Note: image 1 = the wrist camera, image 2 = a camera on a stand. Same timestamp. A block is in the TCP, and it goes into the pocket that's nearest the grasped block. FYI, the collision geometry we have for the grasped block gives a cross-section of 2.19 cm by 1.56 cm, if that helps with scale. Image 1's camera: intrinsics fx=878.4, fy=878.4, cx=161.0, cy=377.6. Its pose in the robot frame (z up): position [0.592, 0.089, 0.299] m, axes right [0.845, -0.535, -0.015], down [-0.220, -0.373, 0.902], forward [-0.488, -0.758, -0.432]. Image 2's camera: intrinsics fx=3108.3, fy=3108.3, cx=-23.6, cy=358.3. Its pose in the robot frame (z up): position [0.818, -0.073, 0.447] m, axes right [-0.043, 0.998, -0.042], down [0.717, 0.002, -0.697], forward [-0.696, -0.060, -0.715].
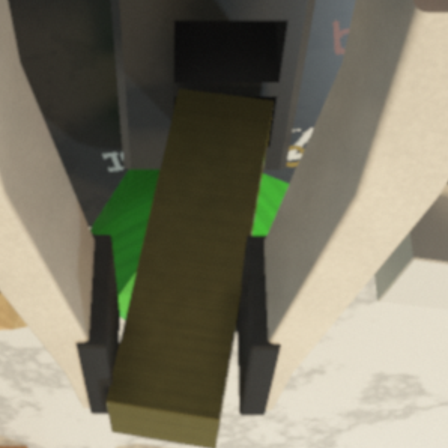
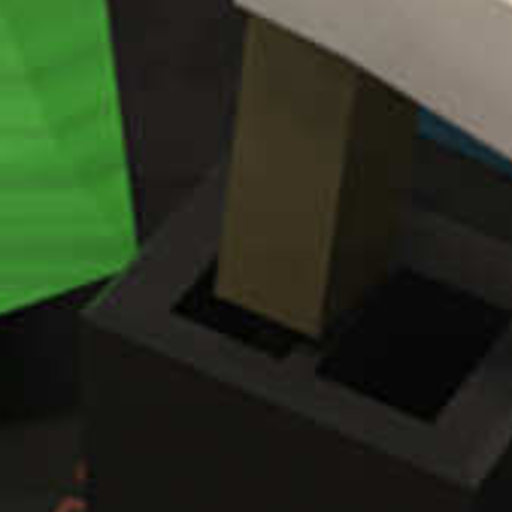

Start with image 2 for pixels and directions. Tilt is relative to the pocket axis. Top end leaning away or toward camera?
away
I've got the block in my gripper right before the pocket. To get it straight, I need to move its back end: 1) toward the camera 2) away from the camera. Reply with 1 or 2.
1
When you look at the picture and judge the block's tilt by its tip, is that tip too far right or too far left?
The tip is too far left.
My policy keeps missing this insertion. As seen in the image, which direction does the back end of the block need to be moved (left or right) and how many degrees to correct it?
Left, 4 degrees
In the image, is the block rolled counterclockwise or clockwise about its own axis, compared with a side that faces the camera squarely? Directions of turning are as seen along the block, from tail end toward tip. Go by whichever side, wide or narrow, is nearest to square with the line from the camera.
Clockwise
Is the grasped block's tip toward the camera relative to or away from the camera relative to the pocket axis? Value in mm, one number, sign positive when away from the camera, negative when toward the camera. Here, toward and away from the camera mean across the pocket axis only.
-2
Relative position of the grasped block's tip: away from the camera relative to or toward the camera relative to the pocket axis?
Toward
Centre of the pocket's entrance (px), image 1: [223, 122]
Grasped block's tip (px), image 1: [224, 117]
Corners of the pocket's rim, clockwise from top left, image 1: [173, 95], [277, 96], [269, 147], [173, 147]
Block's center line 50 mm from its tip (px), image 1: [188, 297]
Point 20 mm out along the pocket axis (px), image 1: [224, 188]
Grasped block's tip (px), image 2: [306, 278]
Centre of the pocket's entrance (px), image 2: [270, 282]
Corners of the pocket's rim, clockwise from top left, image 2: [259, 206], [372, 253], [283, 361], [167, 311]
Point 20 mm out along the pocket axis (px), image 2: [274, 173]
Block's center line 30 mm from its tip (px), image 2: [333, 90]
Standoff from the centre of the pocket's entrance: 3 mm
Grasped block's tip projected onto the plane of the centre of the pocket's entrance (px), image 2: [305, 296]
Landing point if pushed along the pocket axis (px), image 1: [224, 107]
